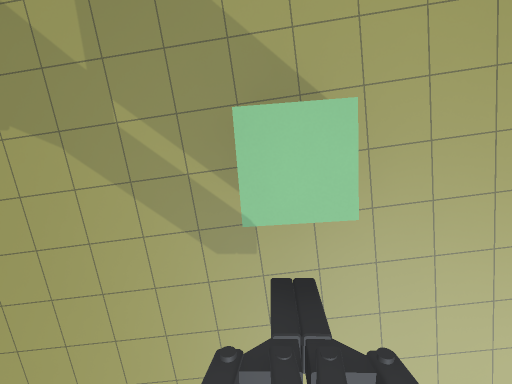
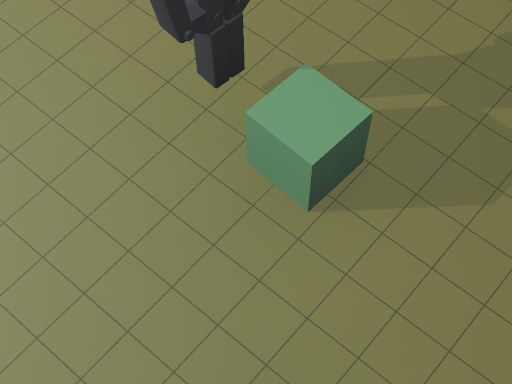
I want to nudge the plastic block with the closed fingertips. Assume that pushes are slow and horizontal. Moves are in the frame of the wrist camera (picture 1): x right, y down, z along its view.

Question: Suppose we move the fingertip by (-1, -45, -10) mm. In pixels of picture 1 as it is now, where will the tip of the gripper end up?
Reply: (291, 185)

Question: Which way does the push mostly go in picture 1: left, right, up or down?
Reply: up

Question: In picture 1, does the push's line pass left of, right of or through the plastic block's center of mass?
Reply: Through it

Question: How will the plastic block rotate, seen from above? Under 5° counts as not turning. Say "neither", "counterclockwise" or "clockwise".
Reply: neither

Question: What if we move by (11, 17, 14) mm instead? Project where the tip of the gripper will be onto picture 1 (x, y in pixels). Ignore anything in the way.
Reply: (312, 320)

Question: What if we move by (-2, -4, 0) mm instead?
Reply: (287, 284)

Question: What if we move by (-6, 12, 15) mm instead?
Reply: (274, 310)

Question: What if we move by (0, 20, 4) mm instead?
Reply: (291, 336)
